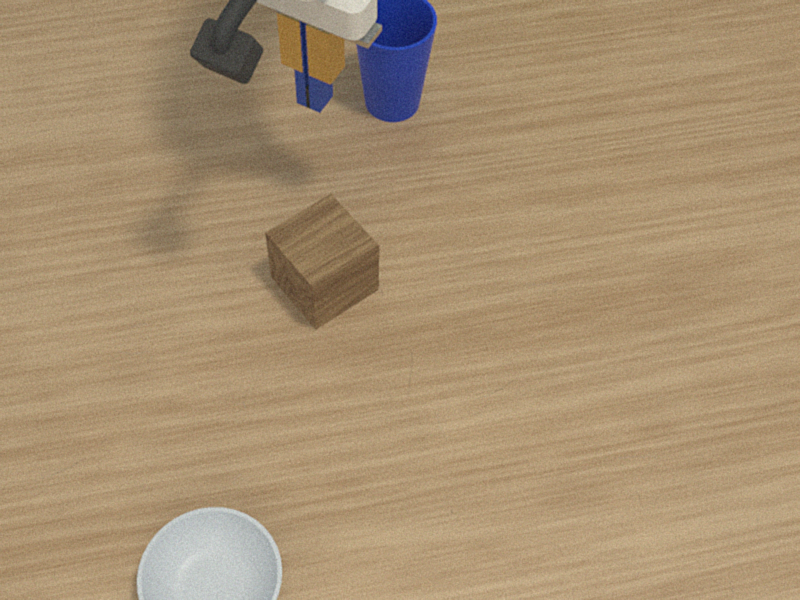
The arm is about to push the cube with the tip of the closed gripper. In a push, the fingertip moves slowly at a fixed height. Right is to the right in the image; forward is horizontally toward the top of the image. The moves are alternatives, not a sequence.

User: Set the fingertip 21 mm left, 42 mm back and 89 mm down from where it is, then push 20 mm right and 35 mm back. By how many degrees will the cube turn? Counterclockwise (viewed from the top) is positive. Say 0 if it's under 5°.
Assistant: 0

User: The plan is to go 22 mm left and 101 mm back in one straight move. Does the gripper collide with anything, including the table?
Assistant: No

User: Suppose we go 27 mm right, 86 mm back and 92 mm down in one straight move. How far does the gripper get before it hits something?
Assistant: About 76 mm

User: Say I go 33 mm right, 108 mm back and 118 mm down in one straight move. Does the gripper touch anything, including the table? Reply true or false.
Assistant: true
